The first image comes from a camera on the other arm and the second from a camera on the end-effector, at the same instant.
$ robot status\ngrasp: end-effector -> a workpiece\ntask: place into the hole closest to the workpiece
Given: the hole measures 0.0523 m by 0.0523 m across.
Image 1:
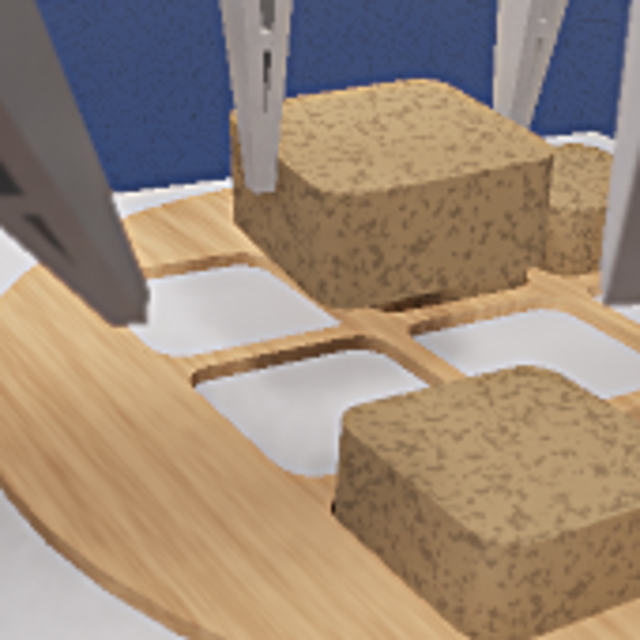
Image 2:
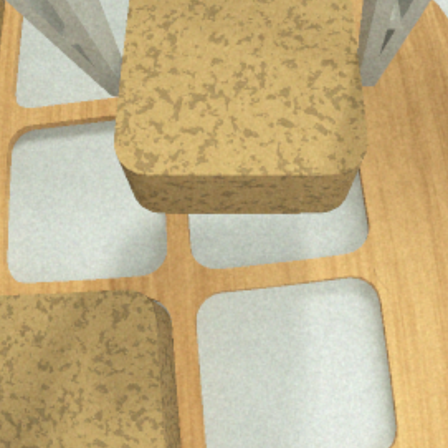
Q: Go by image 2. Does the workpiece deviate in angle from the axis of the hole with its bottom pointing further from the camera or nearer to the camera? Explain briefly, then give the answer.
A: If it were straight, the workpiece would be seen about 26° from end-on
It's seen about 28° from end-on
Its top leans 28 - 26 = 2° further from the camera, so its bottom points nearer to the camera
So: nearer
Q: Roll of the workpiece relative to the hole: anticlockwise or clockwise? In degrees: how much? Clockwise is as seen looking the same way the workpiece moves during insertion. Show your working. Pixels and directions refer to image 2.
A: Across its bottom, its midline runs from (137, 114) to (343, 114)
Matched to the hole, that would run from (136, 122) to (342, 106)
So it's rolled about 5° clockwise
So: clockwise, 5°
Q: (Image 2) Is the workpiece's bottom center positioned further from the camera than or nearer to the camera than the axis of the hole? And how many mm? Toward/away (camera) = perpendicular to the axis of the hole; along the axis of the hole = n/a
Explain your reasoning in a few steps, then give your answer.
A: Image 2: bottom at (240, 114), hole at (272, 175)
Image 1: bottom at (384, 237), hole at (339, 398)
Let g be the gap along the axis, d the offset away from image 2's camera, and s the offset to the right in image 2
s ≈ -6.1 mm
In image 2 it looks 15.5 mm out along the axis: 0.33 g + 0.94 d + 0.05 s = 15.5
In image 1 it looks 33.7 mm out along the axis: 0.89 g - 0.38 d - 0.27 s = 33.7
Solving: g = 37.6 mm, d = 3.6 mm
So: further, 3.6 mm
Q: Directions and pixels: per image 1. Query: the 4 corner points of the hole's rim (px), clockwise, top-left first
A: (176, 372), (372, 331), (508, 425), (297, 483)
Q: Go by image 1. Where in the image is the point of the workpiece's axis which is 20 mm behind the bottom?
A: (387, 145)
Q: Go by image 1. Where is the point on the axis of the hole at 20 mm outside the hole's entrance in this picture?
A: (345, 314)
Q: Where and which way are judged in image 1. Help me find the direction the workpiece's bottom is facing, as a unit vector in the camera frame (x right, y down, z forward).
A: [-0.02, 0.87, 0.49]
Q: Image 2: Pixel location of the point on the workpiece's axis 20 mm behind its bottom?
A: (240, 70)
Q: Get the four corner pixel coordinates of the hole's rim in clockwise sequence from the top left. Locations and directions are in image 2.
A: (180, 107), (345, 87), (373, 250), (190, 271)
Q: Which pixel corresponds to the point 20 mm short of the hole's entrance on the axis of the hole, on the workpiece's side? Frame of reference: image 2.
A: (269, 150)
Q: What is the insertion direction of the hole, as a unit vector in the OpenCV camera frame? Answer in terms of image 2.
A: [0.09, 0.44, 0.89]
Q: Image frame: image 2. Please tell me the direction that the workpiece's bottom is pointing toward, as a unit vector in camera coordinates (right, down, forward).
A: [0.01, 0.49, 0.87]
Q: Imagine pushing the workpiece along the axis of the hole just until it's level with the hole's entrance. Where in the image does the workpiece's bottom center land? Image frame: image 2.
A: (250, 168)
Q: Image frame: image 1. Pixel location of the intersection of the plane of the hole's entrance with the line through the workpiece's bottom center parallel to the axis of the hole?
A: (371, 399)
